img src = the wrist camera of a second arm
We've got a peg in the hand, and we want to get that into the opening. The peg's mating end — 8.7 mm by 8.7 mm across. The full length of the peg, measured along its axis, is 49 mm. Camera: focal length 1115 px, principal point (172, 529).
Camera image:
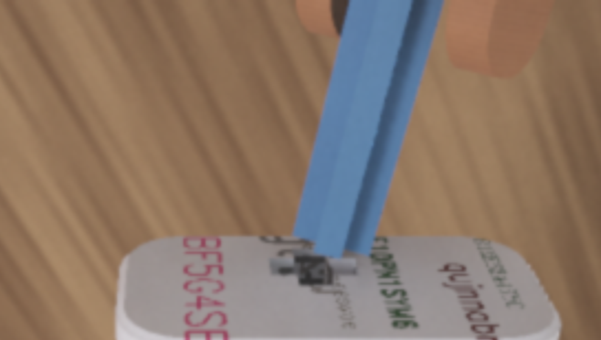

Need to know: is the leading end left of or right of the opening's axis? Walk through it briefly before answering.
Leading end at (332, 240), opening at (313, 266)
Gap along the axis ≈ 2.4 mm
Pushed straight in, it lands at (330, 260)
Its miss has a component of 16.5 px right
Scale that way ≈ 9.05 px/mm
Offset = 16.5 / 9.05 = 1.8 mm
So: Right
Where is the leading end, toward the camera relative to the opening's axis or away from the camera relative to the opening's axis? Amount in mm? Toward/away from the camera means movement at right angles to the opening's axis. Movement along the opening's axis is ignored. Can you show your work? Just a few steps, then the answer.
Leading end at (332, 240), opening at (313, 266)
Gap along the axis ≈ 2.4 mm
Pushed straight in, it lands at (330, 260)
Its miss has a component of 6.6 px away from the camera
Scale that way ≈ 3.86 px/mm
Offset = 6.6 / 3.86 = 1.7 mm
So: Away, 1.7 mm
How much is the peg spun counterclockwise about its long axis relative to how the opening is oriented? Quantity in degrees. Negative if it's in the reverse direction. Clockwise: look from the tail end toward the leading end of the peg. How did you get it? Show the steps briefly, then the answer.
Across its leading end, its midline runs from (294, 230) to (370, 250)
Matched to the opening, that would run from (294, 234) to (370, 246)
So it's rolled about 15° clockwise
So: -15
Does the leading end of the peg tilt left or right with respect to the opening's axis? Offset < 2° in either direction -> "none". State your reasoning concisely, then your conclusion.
Leading end at (332, 240)
20 mm back along its center line: (382, 53)
If it were straight, that would be at (350, 50)
The difference has a component of 32.8 px right
At about 10.17 px/mm, that's 32.8 / 10.17 = 3.2 mm
Its tail end leans asin(3.2 / 20) = 9° that way, so its leading end points left
So: Left
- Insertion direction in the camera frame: [0.00, 0.78, 0.62]
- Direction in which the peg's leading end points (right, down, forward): [-0.16, 0.77, 0.62]
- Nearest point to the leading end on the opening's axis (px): (315, 246)
